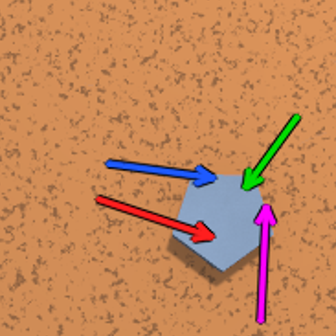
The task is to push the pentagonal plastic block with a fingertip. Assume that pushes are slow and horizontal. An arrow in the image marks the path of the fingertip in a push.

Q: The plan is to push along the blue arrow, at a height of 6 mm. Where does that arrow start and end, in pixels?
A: From (108, 163) to (212, 177)

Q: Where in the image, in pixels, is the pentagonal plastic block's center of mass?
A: (222, 219)

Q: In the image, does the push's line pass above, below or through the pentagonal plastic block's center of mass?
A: Above it

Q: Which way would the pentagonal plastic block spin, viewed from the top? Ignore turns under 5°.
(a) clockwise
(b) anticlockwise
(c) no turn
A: a
